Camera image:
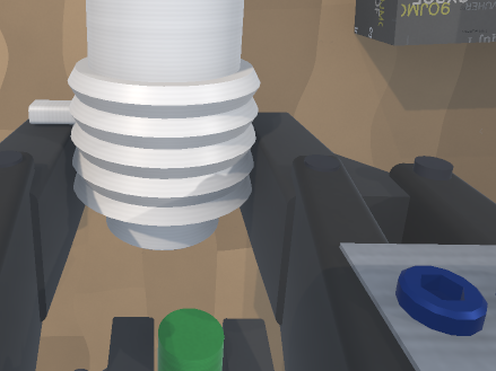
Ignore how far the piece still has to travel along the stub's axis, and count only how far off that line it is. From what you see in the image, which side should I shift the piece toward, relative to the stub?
The right

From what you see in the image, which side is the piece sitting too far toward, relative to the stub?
The left

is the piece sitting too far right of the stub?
no

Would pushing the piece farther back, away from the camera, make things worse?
Yes
